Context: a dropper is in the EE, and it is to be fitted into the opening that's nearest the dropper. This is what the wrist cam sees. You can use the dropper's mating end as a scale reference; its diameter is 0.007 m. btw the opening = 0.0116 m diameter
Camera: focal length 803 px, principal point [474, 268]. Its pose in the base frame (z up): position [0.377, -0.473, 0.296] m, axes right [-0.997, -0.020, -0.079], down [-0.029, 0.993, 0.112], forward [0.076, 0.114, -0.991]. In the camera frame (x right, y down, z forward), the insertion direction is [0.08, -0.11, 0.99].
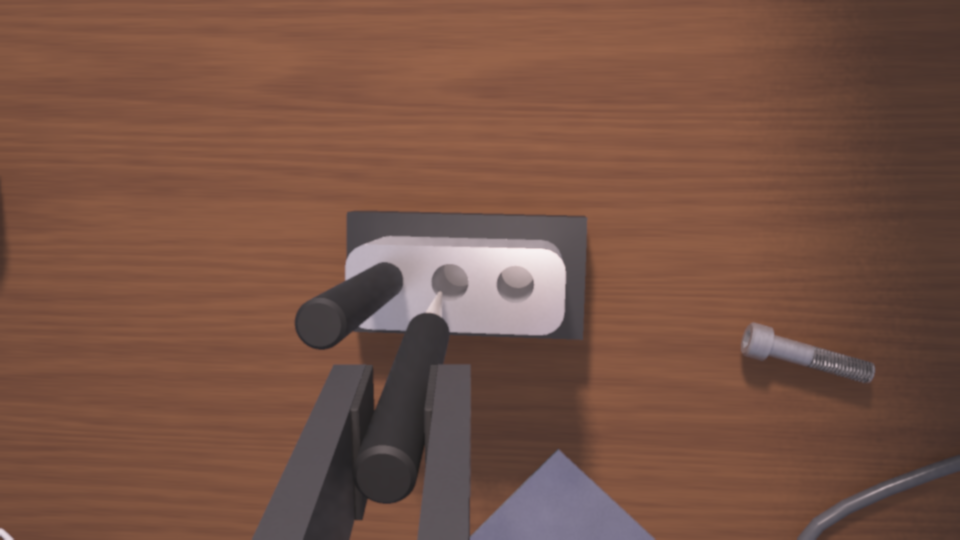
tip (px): [440, 293]
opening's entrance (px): [449, 282]
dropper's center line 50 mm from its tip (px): [422, 352]
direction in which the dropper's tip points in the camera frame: [0.05, -0.26, 0.96]
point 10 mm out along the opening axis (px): [446, 286]
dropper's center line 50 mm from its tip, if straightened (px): [415, 322]
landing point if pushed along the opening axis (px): [440, 293]
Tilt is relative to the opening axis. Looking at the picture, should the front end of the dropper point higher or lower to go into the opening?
lower
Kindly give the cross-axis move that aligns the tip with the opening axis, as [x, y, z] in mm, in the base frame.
[-2.8, -3.5, 0.0]
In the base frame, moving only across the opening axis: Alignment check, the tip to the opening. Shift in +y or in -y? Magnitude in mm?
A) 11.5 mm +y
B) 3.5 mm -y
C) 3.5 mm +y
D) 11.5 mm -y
B
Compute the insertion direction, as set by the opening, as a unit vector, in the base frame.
[0.00, 0.00, -1.00]
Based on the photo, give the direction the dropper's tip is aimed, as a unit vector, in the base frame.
[0.03, -0.15, -0.99]
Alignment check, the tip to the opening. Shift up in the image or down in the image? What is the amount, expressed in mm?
up, 3.5 mm
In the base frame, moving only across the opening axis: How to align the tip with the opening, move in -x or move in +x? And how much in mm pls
-x, 2.8 mm
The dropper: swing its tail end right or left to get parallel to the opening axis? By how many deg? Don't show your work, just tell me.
left, 1.6°
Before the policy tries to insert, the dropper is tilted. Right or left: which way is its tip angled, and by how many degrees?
Left, 1.6 degrees
